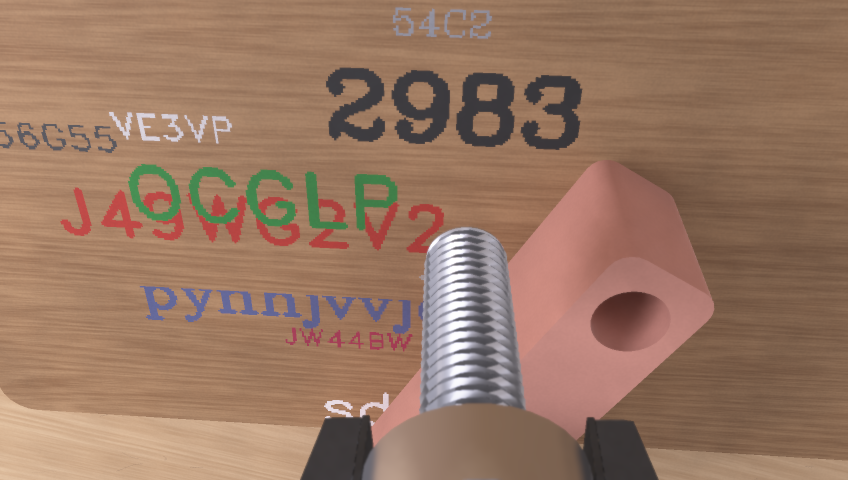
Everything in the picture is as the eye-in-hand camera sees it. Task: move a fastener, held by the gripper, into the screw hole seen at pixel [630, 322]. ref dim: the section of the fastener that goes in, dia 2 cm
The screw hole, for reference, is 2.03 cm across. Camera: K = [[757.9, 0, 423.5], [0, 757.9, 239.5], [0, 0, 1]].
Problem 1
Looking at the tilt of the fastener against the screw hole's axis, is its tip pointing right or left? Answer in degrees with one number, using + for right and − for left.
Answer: -3

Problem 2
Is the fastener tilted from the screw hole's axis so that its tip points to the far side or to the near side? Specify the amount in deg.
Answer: 1 degree to the far side

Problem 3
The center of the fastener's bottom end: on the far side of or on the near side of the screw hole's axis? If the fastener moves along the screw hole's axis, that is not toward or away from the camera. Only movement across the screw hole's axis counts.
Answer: Near side

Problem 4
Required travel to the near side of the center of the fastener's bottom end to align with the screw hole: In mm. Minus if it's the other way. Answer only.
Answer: -28.8
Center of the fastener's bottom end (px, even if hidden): (465,258)
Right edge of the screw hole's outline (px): (670,318)
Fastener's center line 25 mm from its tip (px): (468,324)
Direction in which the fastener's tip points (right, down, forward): [0.02, -0.54, 0.84]
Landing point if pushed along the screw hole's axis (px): (466,247)
